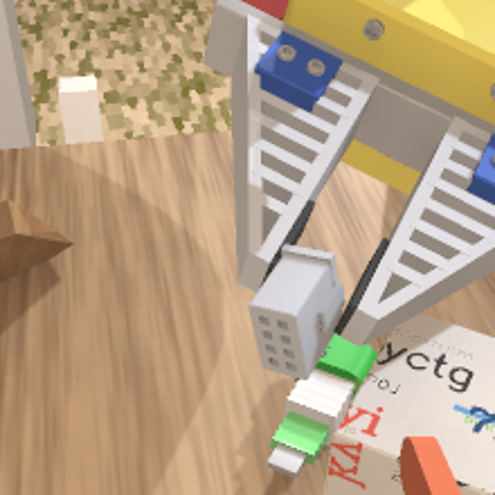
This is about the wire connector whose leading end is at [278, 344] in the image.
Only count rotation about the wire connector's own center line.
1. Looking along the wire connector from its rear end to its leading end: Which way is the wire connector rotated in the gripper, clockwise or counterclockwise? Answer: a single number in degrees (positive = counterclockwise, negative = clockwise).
-26
